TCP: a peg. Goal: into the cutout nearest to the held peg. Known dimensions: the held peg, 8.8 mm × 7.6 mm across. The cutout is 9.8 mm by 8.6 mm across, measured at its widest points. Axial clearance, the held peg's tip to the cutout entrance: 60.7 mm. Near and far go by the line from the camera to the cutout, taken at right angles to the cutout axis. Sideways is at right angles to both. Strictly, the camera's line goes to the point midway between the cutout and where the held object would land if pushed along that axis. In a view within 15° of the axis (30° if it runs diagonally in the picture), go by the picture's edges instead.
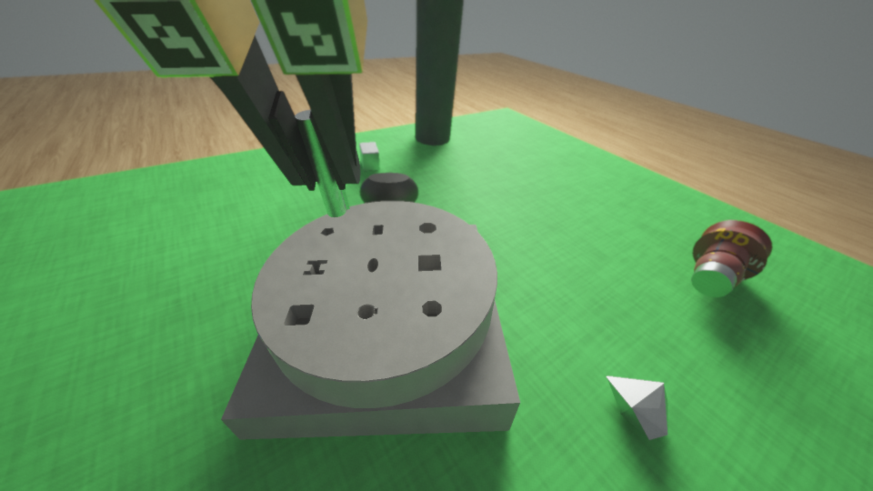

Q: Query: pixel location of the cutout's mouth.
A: (366, 311)
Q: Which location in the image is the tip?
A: (337, 211)
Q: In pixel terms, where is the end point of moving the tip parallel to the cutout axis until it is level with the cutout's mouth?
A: (361, 307)
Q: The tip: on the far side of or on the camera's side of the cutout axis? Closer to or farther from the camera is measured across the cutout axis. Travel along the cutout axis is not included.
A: Far side
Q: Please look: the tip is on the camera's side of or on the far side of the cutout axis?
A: Far side
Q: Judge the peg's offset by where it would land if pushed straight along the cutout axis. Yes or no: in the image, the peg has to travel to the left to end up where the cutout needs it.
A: No
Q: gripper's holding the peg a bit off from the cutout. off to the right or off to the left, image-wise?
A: to the left
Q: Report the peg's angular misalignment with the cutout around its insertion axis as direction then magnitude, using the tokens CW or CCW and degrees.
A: CCW 24
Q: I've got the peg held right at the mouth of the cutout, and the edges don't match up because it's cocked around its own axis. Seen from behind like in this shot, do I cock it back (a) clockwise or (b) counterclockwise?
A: a
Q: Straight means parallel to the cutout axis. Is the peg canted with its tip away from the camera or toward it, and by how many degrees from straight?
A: Tip away from the camera, 4°
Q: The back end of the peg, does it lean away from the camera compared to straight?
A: No
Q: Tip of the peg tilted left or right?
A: Right
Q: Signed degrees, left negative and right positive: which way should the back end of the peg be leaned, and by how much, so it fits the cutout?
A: +2°
